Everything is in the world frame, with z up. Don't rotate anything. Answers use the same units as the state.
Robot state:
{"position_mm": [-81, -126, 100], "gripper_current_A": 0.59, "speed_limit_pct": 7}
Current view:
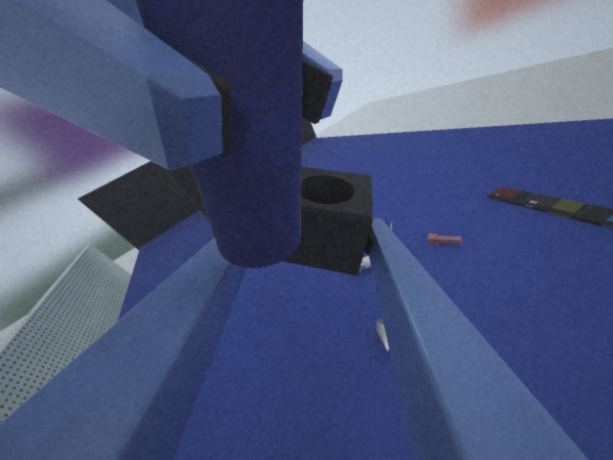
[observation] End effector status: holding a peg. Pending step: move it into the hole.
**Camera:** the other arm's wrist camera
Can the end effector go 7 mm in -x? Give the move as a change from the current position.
[-7, 0, 0]
